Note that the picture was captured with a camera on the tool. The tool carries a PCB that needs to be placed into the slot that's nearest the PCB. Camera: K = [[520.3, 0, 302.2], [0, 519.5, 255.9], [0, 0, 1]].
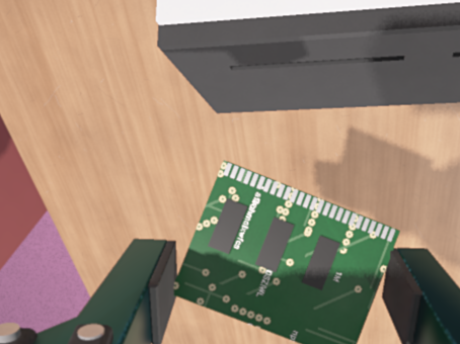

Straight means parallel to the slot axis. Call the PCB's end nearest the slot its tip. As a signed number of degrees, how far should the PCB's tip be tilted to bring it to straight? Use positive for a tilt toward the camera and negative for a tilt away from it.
-3°
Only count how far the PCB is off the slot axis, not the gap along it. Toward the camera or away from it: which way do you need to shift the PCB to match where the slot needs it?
Away
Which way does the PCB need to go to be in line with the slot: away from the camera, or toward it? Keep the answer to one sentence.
It needs to go away from the camera.
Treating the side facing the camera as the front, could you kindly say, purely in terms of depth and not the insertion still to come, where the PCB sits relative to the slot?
In front of it
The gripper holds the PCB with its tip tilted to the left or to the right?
The tip is tilted to the right.
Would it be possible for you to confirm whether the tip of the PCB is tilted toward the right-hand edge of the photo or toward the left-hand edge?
It is tilted toward the right-hand edge.
